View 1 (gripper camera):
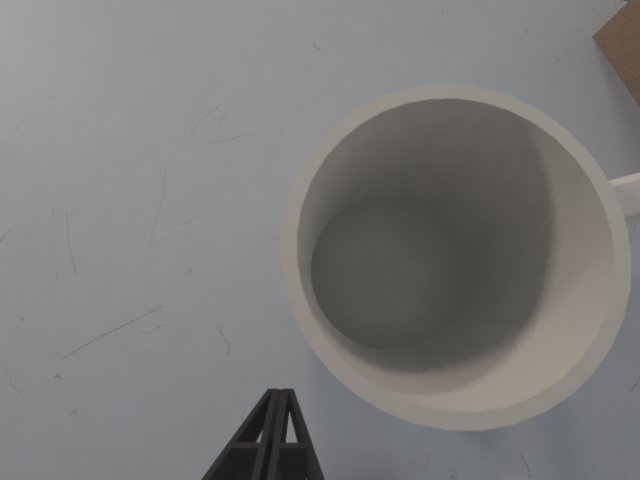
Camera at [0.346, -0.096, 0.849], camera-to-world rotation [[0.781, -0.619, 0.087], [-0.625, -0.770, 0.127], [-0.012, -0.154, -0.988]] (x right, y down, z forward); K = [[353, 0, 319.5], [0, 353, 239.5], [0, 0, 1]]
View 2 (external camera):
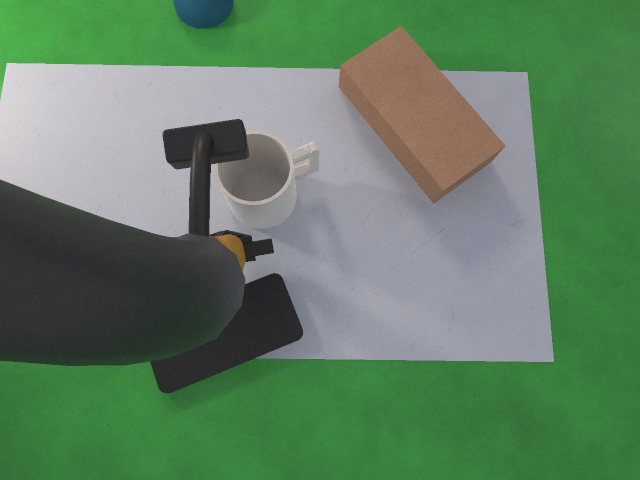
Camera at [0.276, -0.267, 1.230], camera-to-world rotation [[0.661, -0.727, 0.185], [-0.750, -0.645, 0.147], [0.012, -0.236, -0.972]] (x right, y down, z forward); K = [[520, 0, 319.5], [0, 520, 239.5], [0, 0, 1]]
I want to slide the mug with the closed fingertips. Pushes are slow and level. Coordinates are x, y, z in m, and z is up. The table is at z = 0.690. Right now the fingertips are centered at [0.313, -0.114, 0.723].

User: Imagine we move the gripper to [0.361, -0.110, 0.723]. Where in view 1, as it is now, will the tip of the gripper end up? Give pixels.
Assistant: [383, 298]

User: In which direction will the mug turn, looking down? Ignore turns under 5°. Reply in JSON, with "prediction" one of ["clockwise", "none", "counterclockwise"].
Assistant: {"prediction": "none"}
